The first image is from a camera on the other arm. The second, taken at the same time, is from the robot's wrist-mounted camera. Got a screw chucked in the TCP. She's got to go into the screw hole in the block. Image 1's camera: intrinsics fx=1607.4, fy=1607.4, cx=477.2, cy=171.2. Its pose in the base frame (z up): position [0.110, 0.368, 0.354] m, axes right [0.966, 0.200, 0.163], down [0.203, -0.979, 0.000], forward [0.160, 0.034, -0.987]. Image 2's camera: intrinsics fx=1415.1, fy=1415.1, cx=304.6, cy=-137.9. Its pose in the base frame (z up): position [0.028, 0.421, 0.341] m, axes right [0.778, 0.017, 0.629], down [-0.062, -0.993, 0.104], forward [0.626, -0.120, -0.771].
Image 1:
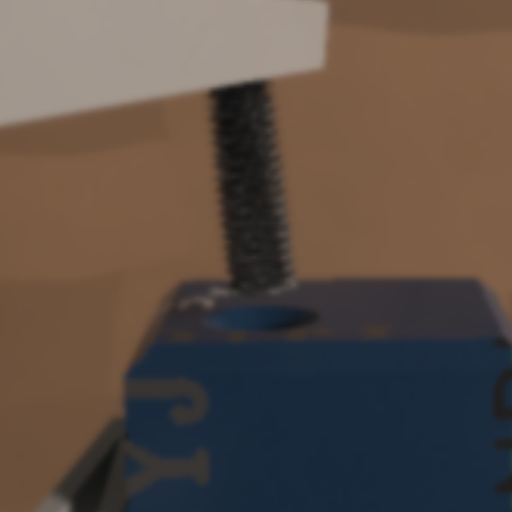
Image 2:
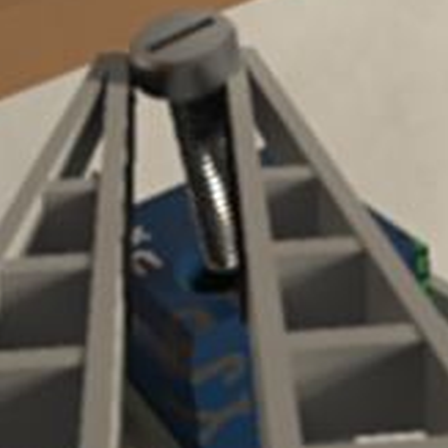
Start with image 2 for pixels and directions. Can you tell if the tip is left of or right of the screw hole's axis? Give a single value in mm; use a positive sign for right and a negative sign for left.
1.6
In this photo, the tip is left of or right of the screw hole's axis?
Right
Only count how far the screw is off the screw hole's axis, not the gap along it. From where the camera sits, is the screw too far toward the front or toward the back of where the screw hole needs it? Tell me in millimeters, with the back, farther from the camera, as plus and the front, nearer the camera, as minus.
-2.2 mm
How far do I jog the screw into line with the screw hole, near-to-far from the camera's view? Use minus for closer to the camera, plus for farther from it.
+2.2 mm
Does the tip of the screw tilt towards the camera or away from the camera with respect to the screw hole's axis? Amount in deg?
3° away
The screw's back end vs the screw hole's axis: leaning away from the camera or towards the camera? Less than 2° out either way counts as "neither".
Towards
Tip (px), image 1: (263, 289)
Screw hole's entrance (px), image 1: (261, 318)
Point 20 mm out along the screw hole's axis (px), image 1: (258, 81)
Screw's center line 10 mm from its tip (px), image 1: (249, 169)
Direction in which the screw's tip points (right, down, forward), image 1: [0.10, 0.99, 0.13]
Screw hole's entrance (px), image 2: (217, 266)
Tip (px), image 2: (230, 253)
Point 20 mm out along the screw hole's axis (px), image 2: (199, 110)
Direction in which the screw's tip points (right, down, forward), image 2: [0.16, 0.90, 0.40]
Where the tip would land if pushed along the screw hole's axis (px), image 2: (232, 276)
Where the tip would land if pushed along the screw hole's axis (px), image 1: (263, 325)
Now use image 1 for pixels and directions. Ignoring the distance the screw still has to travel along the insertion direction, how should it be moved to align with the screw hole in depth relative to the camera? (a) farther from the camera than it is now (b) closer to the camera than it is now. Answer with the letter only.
a
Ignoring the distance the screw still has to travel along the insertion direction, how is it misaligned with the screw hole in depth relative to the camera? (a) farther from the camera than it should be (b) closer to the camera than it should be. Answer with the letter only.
b
